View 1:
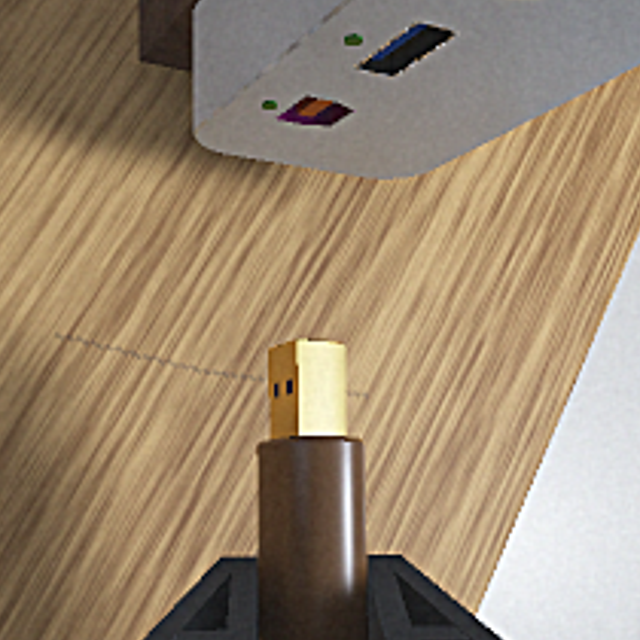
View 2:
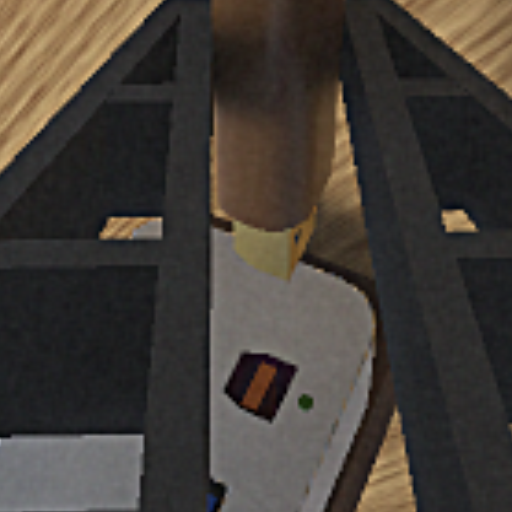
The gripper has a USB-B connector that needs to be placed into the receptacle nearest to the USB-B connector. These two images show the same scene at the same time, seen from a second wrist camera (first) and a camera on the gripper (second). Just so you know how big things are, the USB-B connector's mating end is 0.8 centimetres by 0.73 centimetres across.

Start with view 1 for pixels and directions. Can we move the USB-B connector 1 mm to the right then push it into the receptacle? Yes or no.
Yes. It's already straight, so go ahead.
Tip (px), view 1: (308, 344)
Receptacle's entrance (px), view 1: (316, 113)
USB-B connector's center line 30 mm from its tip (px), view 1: (311, 586)
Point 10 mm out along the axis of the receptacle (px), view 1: (317, 189)
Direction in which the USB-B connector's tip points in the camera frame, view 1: [-0.01, -1.00, 0.09]
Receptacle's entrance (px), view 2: (258, 382)
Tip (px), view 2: (272, 243)
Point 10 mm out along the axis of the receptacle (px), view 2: (259, 340)
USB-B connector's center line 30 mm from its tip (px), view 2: (277, 67)
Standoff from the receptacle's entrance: 30 mm
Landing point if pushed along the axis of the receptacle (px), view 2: (269, 381)
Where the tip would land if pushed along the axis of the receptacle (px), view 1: (305, 113)
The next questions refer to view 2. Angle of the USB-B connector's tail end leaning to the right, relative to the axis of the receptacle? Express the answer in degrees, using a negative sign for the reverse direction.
0.0
